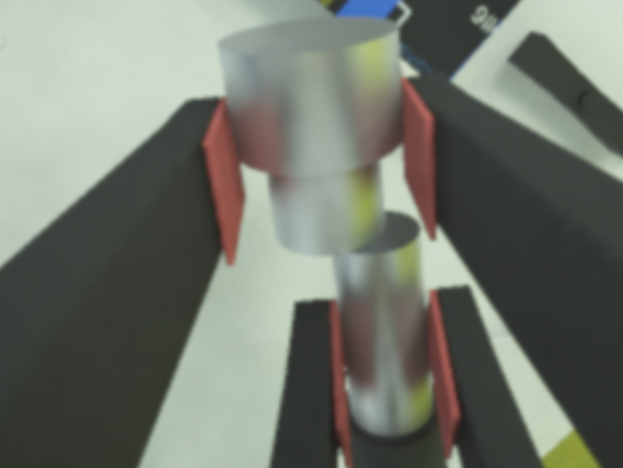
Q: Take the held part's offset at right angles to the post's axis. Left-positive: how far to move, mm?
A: -10 mm
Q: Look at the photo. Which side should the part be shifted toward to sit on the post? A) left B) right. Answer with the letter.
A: B
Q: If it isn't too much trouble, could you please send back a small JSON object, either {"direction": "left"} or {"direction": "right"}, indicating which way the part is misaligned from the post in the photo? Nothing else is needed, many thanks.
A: {"direction": "left"}
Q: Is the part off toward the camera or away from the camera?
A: away from the camera
